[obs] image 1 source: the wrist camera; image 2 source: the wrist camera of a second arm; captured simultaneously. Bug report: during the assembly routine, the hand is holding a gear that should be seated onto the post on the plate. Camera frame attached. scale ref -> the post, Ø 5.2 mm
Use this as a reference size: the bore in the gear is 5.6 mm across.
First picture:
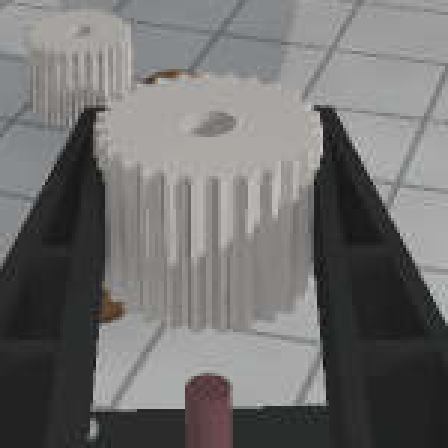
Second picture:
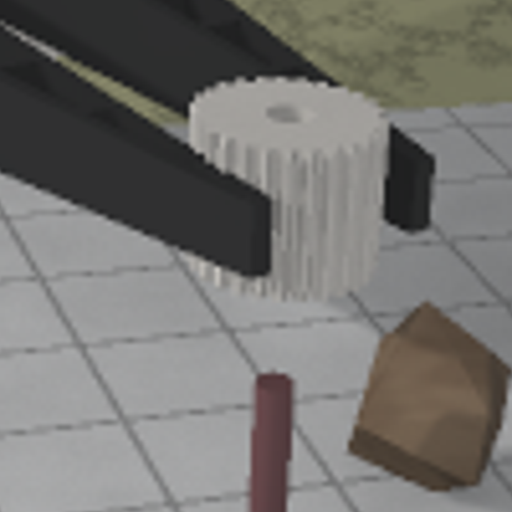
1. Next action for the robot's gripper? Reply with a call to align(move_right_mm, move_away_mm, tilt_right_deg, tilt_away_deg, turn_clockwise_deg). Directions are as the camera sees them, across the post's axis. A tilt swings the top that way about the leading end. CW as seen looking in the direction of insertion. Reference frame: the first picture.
align(0.0, 0.1, 0, 0, 0)
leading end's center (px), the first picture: x=208, y=269
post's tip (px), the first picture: x=208, y=387
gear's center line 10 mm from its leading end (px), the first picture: x=208, y=190
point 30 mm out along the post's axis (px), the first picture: x=207, y=159
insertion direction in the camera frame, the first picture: [0.00, 0.95, 0.31]
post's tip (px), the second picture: x=275, y=382
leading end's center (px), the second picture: x=281, y=259
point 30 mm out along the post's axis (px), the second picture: x=288, y=150
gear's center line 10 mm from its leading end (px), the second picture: x=286, y=180
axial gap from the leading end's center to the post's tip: 16.3 mm
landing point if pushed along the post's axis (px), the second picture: x=274, y=381
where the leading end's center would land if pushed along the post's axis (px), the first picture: x=208, y=388
